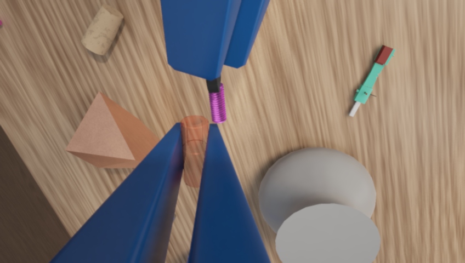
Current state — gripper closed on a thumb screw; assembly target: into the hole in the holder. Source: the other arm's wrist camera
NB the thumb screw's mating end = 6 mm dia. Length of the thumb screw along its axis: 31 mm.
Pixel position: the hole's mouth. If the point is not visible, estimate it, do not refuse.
(194, 121)

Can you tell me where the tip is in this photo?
(219, 119)

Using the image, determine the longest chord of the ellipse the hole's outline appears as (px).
16 px

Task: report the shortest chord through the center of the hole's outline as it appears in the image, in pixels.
7 px

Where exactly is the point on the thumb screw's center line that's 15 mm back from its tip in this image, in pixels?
(215, 85)

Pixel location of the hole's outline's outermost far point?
(194, 117)

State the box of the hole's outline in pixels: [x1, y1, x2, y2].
[186, 117, 202, 124]

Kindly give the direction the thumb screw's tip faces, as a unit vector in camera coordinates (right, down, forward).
[0.07, 0.83, 0.56]

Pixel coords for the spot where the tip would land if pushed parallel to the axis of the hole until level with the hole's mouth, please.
(219, 120)

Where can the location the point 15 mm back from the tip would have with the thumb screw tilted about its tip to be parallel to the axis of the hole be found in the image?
(219, 83)

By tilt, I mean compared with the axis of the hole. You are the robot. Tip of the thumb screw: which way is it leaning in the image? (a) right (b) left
a

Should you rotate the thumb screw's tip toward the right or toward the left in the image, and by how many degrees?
Toward the left, 6°

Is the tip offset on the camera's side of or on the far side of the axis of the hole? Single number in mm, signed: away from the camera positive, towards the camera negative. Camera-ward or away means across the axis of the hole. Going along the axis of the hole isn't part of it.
0.0

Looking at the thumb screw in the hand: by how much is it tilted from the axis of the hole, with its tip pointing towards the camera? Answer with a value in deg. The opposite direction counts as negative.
-3
